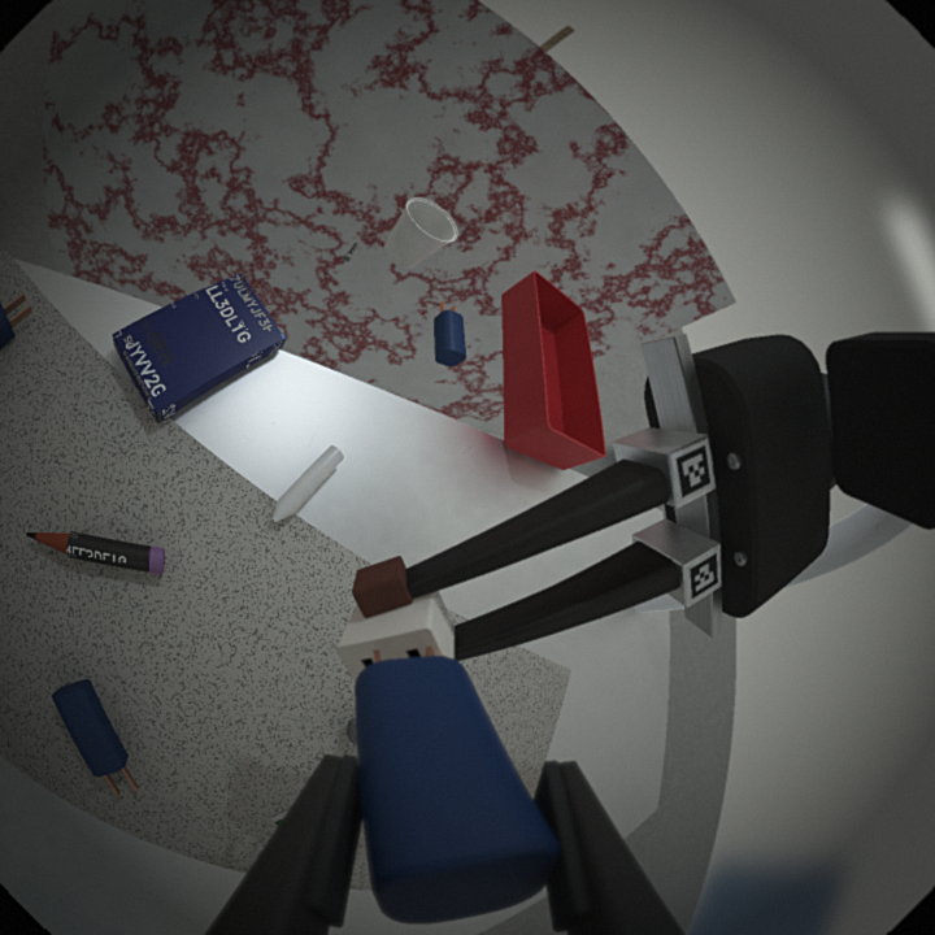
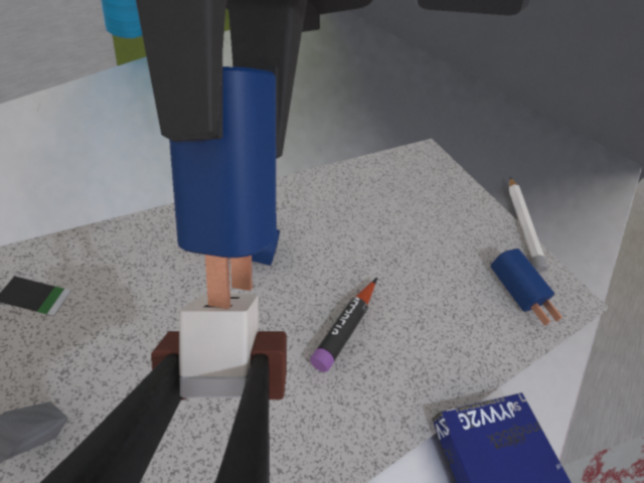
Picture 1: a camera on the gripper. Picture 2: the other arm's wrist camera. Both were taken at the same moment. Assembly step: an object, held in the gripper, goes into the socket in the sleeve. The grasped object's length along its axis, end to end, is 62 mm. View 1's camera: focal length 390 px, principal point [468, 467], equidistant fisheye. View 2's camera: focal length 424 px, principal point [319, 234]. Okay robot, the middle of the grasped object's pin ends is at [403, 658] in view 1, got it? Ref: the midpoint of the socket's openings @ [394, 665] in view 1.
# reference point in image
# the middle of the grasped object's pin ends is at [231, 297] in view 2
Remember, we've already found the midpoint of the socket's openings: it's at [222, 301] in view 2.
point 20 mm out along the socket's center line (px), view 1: [382, 722]
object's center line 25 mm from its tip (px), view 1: [419, 726]
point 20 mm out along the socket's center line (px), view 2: [222, 235]
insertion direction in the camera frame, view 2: [-0.01, 1.00, 0.04]
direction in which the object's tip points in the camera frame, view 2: [-0.02, 0.95, 0.30]
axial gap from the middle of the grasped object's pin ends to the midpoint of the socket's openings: 2.0 mm
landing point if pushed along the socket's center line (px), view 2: [231, 304]
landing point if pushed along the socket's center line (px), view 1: [404, 653]

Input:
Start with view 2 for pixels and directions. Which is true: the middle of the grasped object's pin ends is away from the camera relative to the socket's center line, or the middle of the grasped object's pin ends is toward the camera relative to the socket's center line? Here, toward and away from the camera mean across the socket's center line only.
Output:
toward

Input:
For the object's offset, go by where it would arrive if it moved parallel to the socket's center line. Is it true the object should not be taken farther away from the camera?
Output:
No

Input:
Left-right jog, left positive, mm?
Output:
2.5 mm

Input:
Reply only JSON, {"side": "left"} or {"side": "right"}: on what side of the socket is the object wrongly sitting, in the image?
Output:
{"side": "right"}

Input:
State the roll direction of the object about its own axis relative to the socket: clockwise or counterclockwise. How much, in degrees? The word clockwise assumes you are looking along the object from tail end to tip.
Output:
20 deg clockwise

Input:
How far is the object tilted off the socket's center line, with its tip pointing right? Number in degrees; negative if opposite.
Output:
2

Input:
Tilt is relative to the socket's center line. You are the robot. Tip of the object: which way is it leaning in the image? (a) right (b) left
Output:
a

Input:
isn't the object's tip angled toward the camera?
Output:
no

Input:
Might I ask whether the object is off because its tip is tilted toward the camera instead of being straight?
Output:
No
